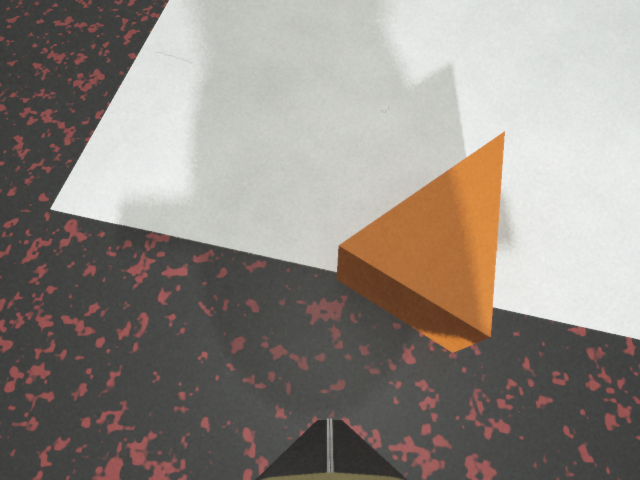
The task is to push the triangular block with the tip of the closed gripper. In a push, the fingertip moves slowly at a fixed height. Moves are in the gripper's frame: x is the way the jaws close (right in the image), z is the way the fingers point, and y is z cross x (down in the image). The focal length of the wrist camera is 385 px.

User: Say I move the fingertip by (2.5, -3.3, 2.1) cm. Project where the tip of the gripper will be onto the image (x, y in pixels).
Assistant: (407, 288)

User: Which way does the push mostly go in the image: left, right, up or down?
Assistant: up

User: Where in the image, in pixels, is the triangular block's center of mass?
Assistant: (431, 250)

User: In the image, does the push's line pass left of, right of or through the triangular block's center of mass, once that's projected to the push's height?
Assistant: Through it

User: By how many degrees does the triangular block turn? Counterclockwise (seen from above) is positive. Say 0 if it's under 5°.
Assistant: 0

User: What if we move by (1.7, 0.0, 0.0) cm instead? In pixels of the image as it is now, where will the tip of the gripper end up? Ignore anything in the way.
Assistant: (391, 425)

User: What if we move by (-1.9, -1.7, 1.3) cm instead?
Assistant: (266, 348)

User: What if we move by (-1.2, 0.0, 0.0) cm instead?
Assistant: (285, 426)
